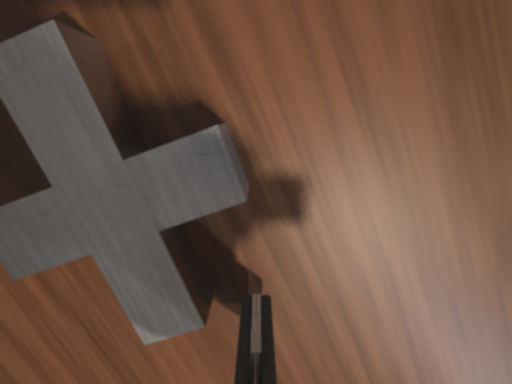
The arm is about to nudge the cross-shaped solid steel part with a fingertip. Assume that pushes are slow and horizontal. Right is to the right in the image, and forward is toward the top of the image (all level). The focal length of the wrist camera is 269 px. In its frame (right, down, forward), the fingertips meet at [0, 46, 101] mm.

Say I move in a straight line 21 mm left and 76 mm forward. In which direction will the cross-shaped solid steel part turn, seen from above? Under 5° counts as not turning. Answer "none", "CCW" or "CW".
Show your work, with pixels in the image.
The push goes from [256, 314] to [187, 102].
In the image, it goes mostly up.
The center of mass is at [122, 200]. Projected to the push's height, it's at [125, 197].
The push's line passes right of the center of mass.
Pushing up, right of the center of mass, turns it counterclockwise.
Answer: CCW
